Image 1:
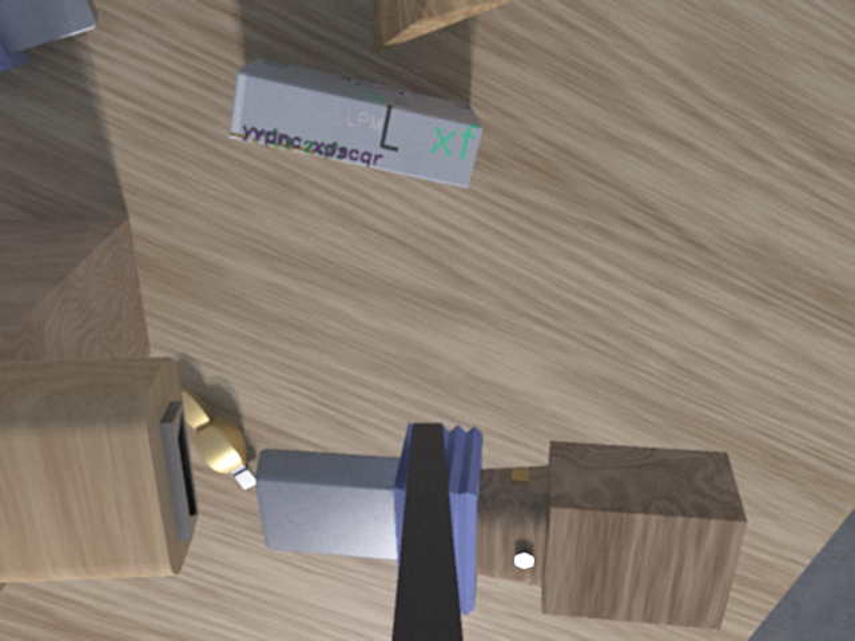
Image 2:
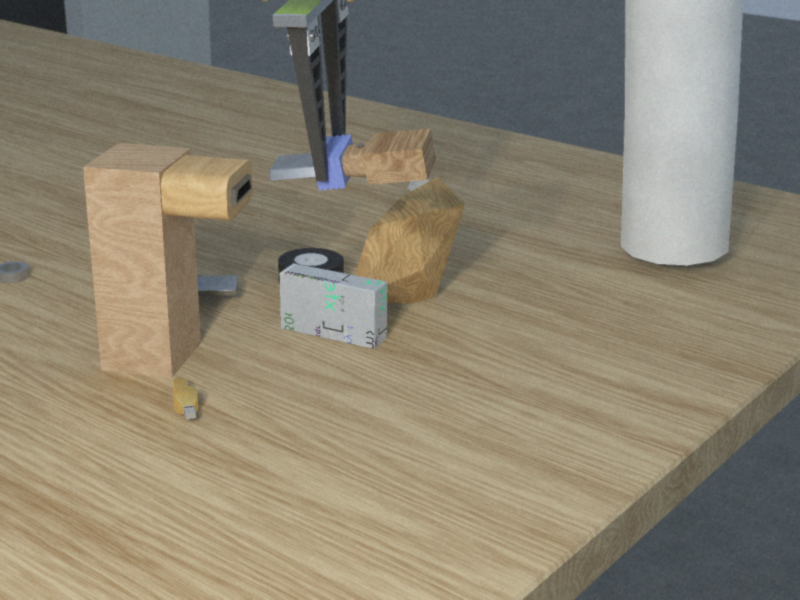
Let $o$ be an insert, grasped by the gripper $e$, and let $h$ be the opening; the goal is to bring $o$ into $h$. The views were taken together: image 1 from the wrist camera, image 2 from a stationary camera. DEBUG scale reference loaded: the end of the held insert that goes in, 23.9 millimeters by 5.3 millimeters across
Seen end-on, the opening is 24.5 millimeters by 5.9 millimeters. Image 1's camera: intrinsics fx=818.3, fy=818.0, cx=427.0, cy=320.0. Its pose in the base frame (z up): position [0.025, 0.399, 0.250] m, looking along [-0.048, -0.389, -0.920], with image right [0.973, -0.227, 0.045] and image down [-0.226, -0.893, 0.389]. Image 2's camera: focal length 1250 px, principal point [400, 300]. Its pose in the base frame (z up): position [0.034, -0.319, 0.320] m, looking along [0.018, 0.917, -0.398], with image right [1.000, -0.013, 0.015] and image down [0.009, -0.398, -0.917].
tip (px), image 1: [264, 505]
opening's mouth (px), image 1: [186, 470]
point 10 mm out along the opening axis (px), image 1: [236, 469]
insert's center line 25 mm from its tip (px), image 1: [395, 515]
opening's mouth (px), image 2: [243, 189]
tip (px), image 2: [275, 167]
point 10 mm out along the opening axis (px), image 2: [261, 191]
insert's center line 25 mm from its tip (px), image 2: [320, 163]
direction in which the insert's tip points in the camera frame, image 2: [-0.97, 0.05, 0.26]
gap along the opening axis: 1.8 cm
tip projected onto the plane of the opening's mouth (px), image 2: [243, 164]
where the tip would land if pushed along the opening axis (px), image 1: [169, 508]
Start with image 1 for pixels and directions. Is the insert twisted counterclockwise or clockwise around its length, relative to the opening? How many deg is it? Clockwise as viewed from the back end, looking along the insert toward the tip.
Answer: 8° counterclockwise
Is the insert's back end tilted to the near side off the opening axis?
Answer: yes
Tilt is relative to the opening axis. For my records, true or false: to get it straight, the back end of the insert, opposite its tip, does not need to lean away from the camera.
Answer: False
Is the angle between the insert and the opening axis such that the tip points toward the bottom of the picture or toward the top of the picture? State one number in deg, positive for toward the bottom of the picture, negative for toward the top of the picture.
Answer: -6
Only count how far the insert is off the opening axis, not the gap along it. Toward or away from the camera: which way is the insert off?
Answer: Toward the camera
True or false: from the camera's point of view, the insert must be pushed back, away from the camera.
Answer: True
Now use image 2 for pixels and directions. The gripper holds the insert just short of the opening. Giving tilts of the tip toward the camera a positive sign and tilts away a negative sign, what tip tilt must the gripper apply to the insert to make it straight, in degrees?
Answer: +4°
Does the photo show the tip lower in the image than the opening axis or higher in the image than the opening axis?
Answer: higher
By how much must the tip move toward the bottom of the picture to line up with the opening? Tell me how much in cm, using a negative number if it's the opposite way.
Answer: 1.3
